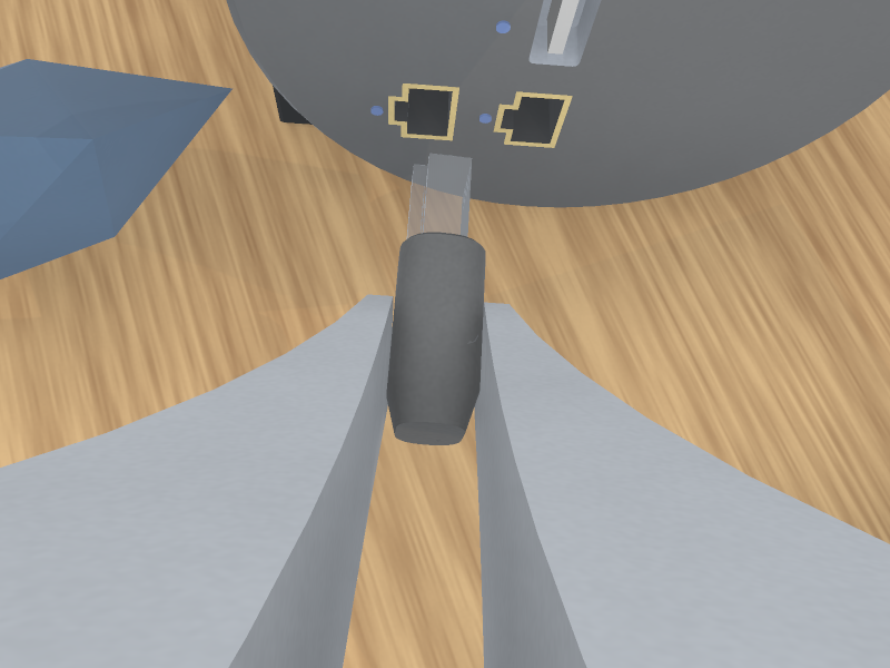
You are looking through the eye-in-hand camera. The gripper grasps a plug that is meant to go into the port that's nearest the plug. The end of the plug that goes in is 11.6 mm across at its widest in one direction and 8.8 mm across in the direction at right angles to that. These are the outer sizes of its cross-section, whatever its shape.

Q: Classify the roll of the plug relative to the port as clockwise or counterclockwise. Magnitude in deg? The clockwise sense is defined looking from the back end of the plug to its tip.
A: 2.1 degrees clockwise

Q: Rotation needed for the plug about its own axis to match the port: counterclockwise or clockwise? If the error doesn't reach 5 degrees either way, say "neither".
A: neither

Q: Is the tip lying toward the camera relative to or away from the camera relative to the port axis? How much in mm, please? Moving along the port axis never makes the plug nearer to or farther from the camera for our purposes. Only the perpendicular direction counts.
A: 2.4 mm away

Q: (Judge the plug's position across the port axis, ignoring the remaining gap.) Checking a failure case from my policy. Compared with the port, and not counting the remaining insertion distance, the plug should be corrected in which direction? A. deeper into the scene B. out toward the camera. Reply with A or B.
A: B

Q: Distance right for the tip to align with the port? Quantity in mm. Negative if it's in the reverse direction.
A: -3.4

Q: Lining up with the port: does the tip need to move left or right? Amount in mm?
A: 3.4 mm left

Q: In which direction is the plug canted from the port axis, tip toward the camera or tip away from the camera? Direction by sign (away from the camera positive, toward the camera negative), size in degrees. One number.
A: 1.2

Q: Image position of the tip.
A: (446, 175)

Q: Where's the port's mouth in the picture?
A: (428, 113)

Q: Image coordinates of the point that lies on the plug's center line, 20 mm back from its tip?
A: (439, 287)

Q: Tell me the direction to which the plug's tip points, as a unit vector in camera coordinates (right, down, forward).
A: [0.06, -0.92, 0.38]

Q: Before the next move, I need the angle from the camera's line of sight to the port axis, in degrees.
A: 52.9

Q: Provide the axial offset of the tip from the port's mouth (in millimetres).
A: 10.1

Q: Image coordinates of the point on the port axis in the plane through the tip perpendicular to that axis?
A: (426, 166)

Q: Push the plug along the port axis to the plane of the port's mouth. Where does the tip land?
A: (448, 123)

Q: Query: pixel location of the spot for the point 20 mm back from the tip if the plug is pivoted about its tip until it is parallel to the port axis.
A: (442, 288)
